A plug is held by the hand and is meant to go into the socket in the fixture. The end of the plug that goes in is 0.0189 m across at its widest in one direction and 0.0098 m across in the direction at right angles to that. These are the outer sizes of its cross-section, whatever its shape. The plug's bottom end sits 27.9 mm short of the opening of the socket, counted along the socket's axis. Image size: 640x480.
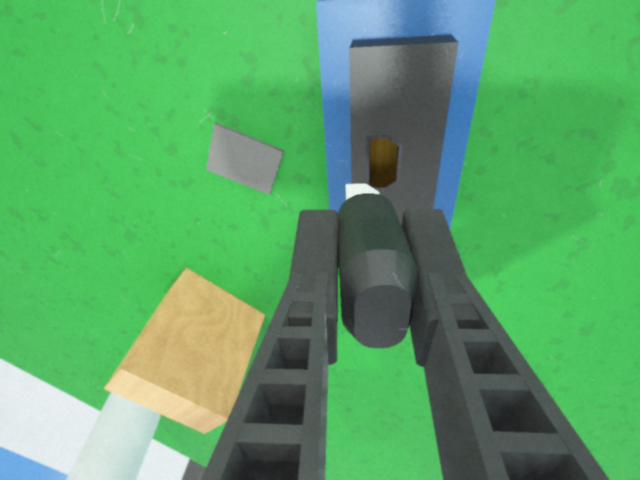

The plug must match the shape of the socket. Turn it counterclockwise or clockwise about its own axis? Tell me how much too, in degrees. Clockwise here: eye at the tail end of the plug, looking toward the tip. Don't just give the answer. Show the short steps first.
Across its tip, its midline runs from [345, 212] to [377, 212]
Matched to the socket, that would run from [345, 213] to [377, 211]
So it's rolled about 1° clockwise
Answer: Counterclockwise, 1°

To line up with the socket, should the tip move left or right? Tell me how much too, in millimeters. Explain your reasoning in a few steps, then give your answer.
Tip at [361, 212], socket at [383, 164]
Gap along the axis ≈ 27.9 mm
Pushed straight in, it lands at [365, 170]
Its miss has a component of 17.6 px left
Scale that way ≈ 2.75 px/mm
Offset = 17.6 / 2.75 = 6.4 mm
Answer: Right, 6.4 mm

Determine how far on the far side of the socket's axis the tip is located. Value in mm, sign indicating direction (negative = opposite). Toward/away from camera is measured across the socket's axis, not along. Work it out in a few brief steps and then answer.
Tip at [361, 212], socket at [383, 164]
Gap along the axis ≈ 27.9 mm
Pushed straight in, it lands at [365, 170]
Its miss has a component of 6.6 px to the far side
Scale that way ≈ 2.49 px/mm
Offset = 6.6 / 2.49 = 2.7 mm
Answer: 2.7

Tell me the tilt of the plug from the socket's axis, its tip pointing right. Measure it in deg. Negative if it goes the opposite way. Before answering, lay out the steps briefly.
Tip at [361, 212]
30 mm back along its center line: [372, 270]
If it were straight, that would be at [355, 281]
The difference has a component of 16.8 px right
At about 4.24 px/mm, that's 16.8 / 4.24 = 4.0 mm
Its tail end leans asin(4.0 / 30) = 8° that way, so its tip points left
Answer: -8

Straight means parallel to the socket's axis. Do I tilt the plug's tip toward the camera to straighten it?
Yes.
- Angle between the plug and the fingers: 9°
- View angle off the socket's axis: 26°
